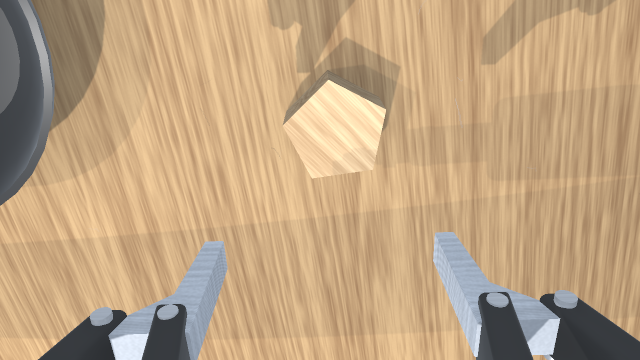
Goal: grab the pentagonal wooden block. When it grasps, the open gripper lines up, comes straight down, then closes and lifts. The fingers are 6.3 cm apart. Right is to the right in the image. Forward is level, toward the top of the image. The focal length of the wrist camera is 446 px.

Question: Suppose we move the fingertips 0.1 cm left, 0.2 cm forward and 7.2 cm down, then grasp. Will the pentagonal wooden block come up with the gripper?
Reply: Yes.

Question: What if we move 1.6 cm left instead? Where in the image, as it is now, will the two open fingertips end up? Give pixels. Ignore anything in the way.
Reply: (171, 255) and (379, 247)

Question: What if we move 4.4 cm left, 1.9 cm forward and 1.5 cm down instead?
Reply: (90, 178) and (288, 170)

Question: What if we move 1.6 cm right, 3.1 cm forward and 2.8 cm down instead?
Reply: (281, 128) and (471, 120)

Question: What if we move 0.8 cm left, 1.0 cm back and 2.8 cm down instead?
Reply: (220, 236) and (390, 230)
